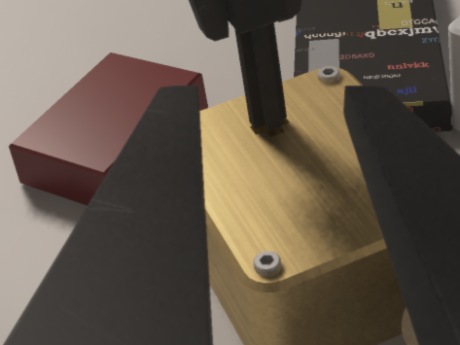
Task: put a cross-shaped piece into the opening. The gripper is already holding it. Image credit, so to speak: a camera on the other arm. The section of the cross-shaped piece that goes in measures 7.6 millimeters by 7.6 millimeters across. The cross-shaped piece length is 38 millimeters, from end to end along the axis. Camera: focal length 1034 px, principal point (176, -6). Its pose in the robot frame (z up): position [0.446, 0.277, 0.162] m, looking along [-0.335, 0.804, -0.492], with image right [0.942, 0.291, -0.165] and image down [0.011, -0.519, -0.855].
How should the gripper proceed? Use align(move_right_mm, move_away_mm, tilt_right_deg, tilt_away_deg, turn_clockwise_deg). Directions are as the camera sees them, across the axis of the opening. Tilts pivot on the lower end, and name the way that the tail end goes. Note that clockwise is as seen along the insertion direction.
align(0.2, -0.1, 0, 0, 0)
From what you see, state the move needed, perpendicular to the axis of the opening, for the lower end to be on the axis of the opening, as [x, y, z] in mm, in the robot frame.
[0.2, 0.0, 0.0]
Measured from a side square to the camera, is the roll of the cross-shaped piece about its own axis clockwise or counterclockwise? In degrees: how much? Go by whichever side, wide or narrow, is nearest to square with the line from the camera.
counterclockwise, 19°
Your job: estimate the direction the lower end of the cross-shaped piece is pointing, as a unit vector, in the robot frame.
[0.00, 0.00, -1.00]
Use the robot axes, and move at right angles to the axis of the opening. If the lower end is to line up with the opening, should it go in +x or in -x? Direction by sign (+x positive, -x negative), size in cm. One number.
0.02
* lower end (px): (268, 119)
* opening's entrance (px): (269, 124)
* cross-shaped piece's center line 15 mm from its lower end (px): (259, 62)
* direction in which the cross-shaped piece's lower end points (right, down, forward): [0.16, 0.86, 0.49]
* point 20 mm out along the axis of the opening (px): (258, 47)
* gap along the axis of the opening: 0.12 cm
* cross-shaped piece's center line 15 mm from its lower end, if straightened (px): (259, 62)
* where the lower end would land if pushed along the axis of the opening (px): (268, 124)
